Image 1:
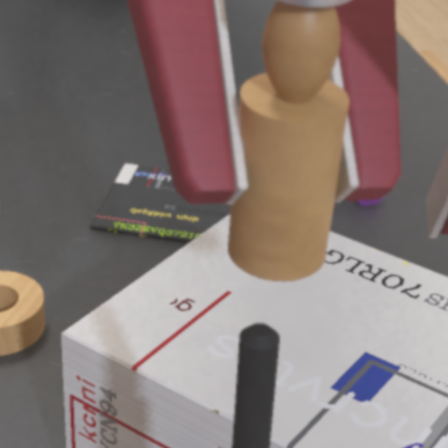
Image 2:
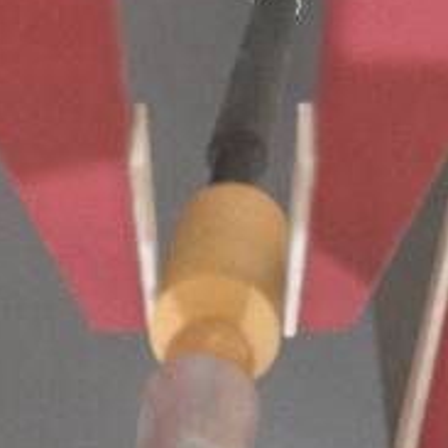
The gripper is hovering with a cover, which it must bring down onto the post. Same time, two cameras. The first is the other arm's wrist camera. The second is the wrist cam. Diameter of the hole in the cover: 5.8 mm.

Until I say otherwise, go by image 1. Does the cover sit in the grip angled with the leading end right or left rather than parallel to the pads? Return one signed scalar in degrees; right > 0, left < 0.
5

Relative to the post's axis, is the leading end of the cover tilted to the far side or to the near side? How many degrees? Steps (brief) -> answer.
Leading end at (276, 253)
30 mm back along its center line: (301, 36)
If it were straight, that would be at (295, 30)
The difference has a component of 4.8 px to the near side
At about 3.35 px/mm, that's 4.8 / 3.35 = 1.4 mm
Its tail end leans asin(1.4 / 30) = 3° that way, so its leading end points to the far side
Answer: 3° to the far side

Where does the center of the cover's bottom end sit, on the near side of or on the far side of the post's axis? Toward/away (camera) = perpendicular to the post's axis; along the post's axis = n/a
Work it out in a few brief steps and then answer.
Image 1: leading end at (276, 253), post at (260, 329)
Image 2: leading end at (232, 235), post at (220, 224)
Let g be the gap along the axis, d the offset away from image 1's camera, and s the offset to the right in image 1
s ≈ 1.2 mm
In image 1 it looks 9.8 mm out along the axis: 0.8 g + 0.6 d = 9.8
In image 2 it looks 0.9 mm out along the axis: 0.37 g - 0.92 d + 0.11 s = 0.9
Solving: g = 9.9 mm, d = 3.1 mm
Answer: Far side

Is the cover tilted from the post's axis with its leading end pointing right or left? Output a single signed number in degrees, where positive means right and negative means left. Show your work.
Leading end at (276, 253)
30 mm back along its center line: (301, 36)
If it were straight, that would be at (295, 30)
The difference has a component of 7.0 px right
At about 8.95 px/mm, that's 7.0 / 8.95 = 0.8 mm
Its tail end leans asin(0.8 / 30) = 2° that way, so its leading end points left
Answer: -2

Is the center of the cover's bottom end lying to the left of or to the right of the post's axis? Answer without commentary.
Right

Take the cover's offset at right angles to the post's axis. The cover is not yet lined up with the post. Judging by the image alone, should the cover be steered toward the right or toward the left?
Toward the left
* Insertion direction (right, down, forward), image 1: [-0.04, 0.84, 0.54]
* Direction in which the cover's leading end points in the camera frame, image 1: [-0.06, 0.81, 0.58]
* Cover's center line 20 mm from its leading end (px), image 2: (216, 321)
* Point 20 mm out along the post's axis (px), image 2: (202, 293)
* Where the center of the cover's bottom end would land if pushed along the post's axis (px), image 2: (239, 204)
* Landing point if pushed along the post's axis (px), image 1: (270, 315)

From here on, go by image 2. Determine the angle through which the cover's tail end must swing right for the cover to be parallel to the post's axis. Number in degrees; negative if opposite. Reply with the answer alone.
-1
